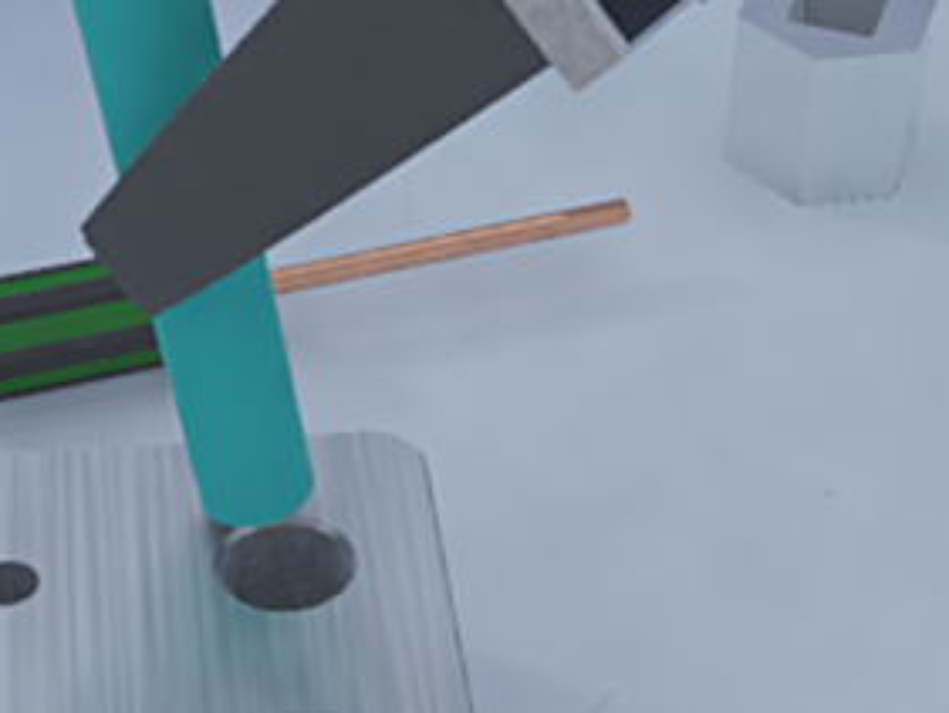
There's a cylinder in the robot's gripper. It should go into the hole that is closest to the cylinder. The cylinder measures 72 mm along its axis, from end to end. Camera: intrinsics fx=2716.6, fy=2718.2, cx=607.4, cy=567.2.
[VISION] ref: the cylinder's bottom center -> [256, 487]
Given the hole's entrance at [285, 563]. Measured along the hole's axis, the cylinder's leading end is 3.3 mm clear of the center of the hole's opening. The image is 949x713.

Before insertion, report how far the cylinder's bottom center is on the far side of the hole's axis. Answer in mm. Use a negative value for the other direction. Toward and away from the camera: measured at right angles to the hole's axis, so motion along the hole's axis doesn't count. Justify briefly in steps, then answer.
Bottom at [256, 487], hole at [285, 563]
Gap along the axis ≈ 3.3 mm
Pushed straight in, it lands at [257, 510]
Its miss has a component of 53.8 px further from the camera
Scale that way ≈ 6.08 px/mm
Offset = 53.8 / 6.08 = 8.8 mm
Answer: 8.8

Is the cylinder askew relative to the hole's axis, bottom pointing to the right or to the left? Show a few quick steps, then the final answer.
Bottom at [256, 487]
50 mm back along its center line: [167, 108]
If it were straight, that would be at [240, 102]
The difference has a component of 73.6 px to the left
At about 10.31 px/mm, that's 73.6 / 10.31 = 7.1 mm
Its back end leans asin(7.1 / 50) = 8° that way, so its bottom points to the right
Answer: Right

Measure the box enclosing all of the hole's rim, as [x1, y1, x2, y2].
[219, 519, 350, 607]

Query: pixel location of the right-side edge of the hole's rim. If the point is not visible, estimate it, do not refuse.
[350, 560]

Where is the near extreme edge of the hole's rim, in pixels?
[287, 607]

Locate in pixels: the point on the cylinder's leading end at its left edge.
[199, 496]

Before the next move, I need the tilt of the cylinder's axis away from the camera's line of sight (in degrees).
49

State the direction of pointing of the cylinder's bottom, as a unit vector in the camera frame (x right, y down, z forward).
[0.09, 0.72, 0.69]

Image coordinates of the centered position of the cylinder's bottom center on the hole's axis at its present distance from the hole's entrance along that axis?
[284, 540]
